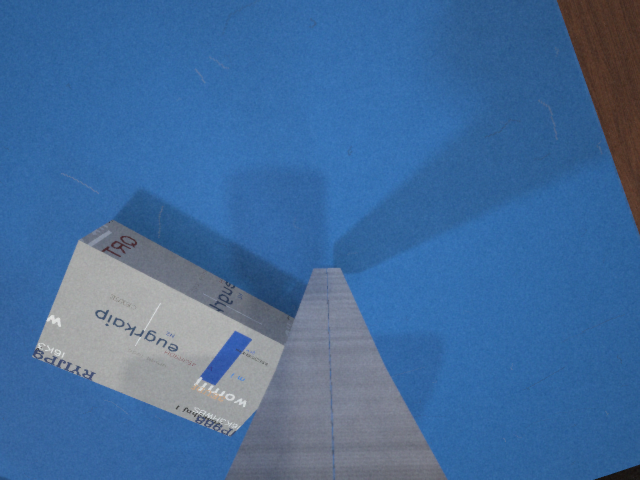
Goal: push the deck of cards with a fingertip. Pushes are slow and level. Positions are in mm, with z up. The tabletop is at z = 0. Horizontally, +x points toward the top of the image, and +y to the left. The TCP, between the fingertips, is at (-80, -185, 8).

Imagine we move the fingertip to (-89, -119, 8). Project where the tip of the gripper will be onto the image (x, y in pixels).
(166, 300)

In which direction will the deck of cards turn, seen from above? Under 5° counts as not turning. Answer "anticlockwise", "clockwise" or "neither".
anticlockwise
